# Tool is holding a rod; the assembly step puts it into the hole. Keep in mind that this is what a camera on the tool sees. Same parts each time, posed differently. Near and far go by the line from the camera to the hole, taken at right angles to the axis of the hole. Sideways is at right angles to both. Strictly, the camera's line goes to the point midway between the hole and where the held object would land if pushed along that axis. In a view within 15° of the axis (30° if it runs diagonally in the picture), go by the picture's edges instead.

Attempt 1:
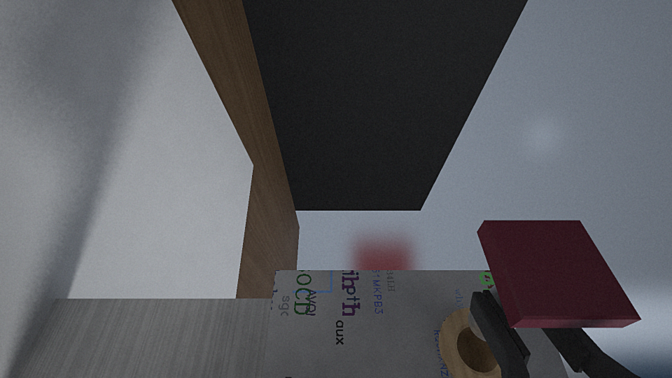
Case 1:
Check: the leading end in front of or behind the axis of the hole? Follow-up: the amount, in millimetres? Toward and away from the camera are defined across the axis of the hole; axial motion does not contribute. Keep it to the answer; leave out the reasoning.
behind, 3 mm

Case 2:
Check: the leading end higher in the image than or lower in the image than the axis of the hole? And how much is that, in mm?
higher, 5 mm
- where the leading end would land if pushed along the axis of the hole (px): (476, 329)

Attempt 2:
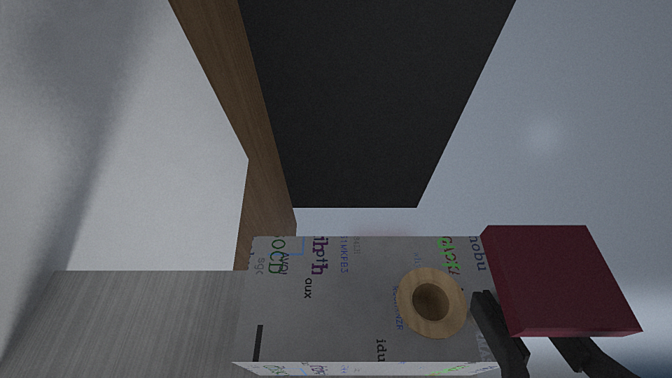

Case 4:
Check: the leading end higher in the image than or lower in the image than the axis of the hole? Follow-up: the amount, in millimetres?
lower, 8 mm

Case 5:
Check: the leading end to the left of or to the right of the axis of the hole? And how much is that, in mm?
right, 11 mm
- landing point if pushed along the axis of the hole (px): (471, 326)

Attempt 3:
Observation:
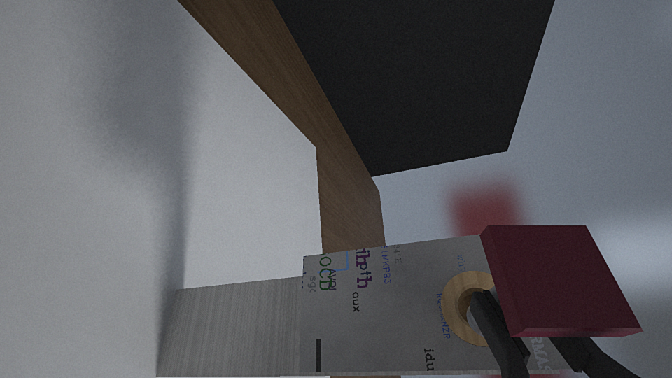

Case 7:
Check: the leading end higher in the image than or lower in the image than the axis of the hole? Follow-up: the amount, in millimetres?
lower, 5 mm

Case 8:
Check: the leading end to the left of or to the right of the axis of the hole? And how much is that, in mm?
0 mm
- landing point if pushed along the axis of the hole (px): (482, 322)

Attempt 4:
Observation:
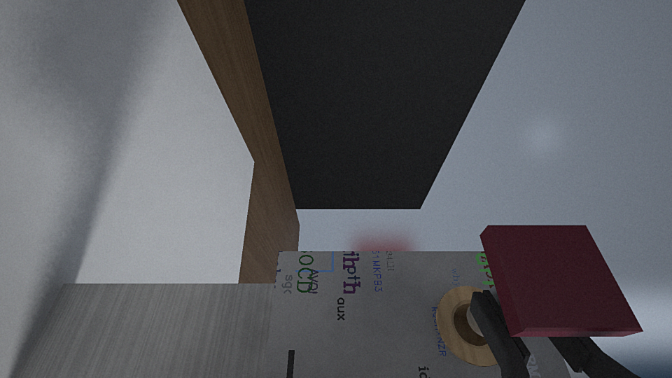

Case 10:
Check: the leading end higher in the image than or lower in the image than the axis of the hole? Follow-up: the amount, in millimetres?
0 mm

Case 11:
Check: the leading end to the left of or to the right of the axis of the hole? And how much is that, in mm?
0 mm
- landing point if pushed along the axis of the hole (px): (475, 324)

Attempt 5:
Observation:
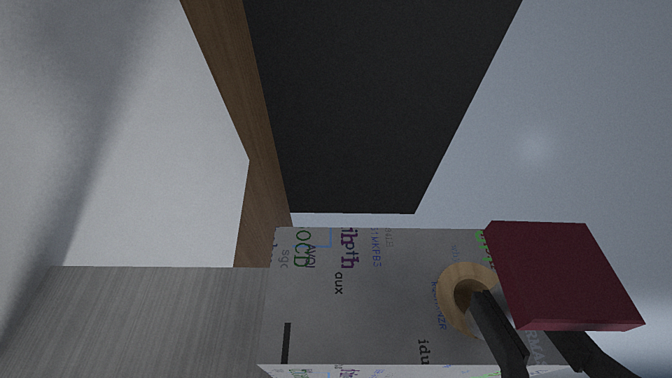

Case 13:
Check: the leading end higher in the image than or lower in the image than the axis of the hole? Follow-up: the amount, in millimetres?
lower, 7 mm
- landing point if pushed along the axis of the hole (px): (481, 322)

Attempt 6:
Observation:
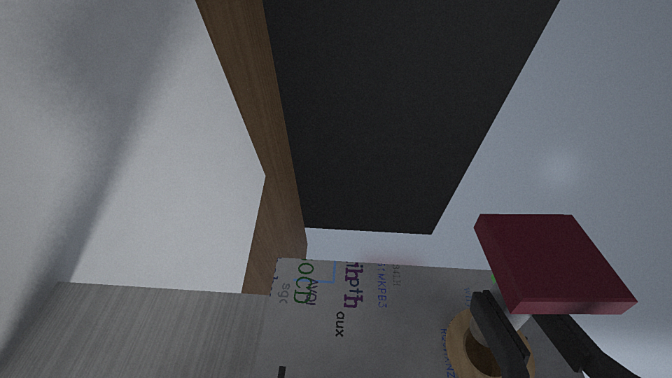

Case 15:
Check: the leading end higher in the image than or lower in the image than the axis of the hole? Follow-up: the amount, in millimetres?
higher, 5 mm
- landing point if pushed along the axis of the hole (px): (486, 330)

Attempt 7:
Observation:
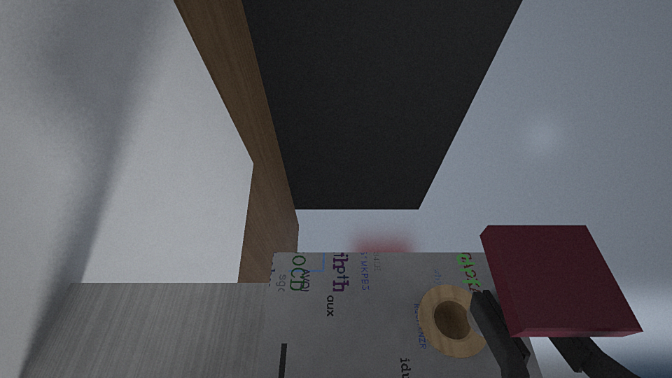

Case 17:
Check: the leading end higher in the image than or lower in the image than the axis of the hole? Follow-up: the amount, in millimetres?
lower, 3 mm

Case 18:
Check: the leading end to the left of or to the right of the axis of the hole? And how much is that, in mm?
right, 4 mm
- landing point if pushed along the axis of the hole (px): (467, 329)

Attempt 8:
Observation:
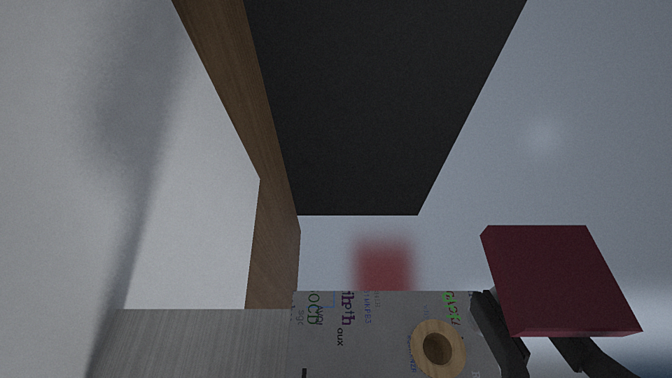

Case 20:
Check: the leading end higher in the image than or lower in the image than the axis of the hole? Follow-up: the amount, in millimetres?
0 mm

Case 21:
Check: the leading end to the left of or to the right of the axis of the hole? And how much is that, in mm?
0 mm
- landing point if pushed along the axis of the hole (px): (438, 348)
